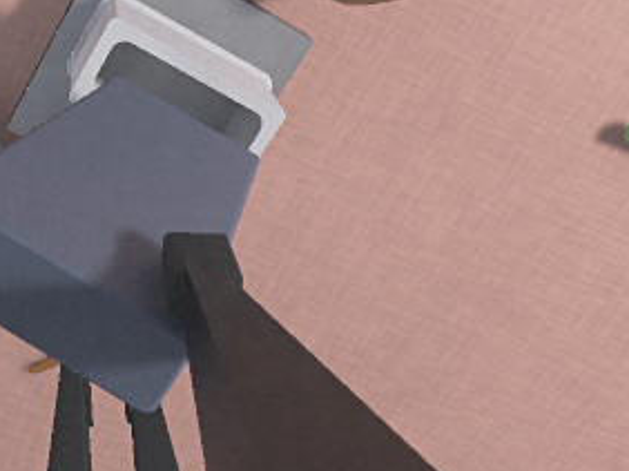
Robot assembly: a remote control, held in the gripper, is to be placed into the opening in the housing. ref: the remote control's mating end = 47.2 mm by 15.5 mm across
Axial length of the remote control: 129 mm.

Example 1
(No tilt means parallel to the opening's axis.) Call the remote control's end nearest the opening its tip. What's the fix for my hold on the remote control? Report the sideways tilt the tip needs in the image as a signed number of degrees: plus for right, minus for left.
-11°
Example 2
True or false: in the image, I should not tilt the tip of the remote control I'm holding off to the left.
False
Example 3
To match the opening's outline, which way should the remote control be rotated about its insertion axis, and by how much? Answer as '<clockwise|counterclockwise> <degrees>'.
clockwise 2
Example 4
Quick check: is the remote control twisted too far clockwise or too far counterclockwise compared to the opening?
counterclockwise
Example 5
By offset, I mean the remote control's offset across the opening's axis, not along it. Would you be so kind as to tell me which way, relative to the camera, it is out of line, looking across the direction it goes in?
Away from the camera
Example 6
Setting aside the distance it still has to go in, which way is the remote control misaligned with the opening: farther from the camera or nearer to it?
Farther
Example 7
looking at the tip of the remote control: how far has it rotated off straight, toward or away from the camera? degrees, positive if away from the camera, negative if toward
+9°
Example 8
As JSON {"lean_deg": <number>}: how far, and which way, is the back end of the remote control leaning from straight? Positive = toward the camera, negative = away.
{"lean_deg": 9}
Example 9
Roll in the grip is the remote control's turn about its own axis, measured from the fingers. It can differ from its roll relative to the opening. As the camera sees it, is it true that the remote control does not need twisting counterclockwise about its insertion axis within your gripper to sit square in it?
No
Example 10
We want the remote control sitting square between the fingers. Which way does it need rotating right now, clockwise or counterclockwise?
It needs rotating counterclockwise, by 27°.
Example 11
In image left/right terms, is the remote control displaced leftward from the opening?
Yes
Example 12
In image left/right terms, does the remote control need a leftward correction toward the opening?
No
